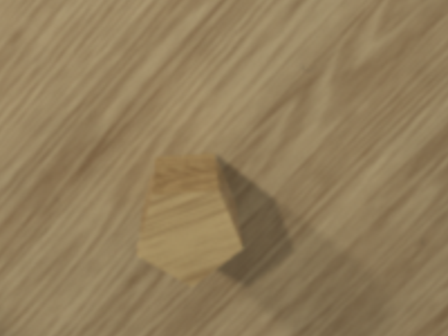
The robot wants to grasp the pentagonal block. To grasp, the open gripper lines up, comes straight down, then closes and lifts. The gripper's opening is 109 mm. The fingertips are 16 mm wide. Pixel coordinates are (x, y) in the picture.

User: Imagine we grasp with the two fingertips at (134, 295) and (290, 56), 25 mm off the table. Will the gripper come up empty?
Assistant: No.
